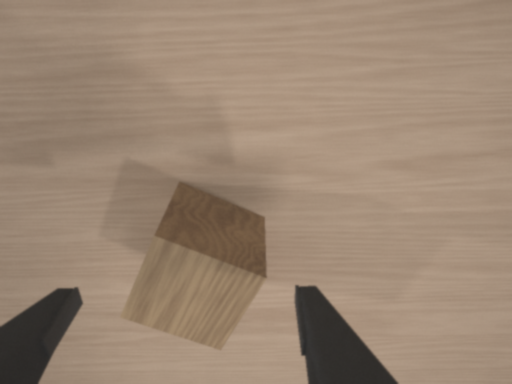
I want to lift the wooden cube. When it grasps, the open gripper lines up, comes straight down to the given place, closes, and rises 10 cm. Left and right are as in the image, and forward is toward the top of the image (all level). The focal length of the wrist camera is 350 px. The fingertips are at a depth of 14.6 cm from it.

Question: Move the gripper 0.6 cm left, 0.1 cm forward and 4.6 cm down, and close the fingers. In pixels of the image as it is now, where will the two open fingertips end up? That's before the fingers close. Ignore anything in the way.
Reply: (108, 231) and (275, 229)

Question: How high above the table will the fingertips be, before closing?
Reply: 4.2 cm

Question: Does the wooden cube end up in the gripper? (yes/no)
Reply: no

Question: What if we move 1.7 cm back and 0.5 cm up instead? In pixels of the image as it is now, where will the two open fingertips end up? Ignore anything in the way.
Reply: (85, 334) and (293, 333)

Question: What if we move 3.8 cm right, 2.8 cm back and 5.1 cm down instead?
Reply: (197, 269) and (350, 267)
